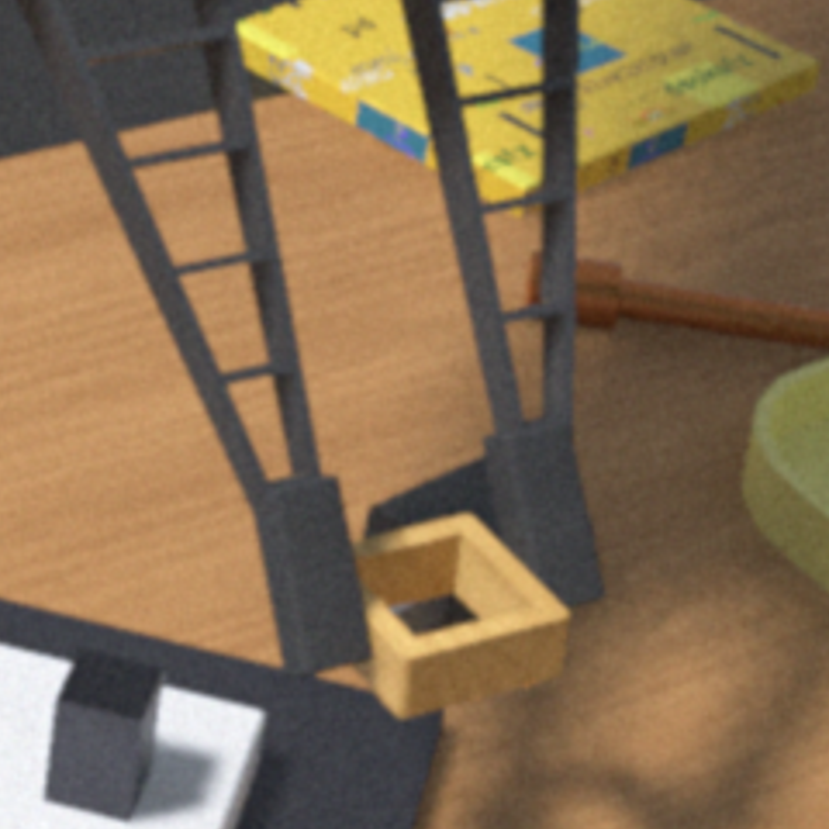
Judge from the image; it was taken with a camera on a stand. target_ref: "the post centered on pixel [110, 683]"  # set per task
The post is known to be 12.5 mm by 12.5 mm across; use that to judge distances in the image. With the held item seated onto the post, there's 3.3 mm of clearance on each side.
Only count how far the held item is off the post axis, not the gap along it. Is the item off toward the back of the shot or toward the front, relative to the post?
Toward the back
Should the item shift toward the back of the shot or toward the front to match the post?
Toward the front
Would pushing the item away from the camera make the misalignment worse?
Yes
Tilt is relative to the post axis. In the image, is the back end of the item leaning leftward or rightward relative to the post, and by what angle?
Leftward, 3°
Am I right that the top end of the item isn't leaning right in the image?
Yes
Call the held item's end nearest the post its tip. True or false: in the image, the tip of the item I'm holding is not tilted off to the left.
True
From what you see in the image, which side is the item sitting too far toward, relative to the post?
The right
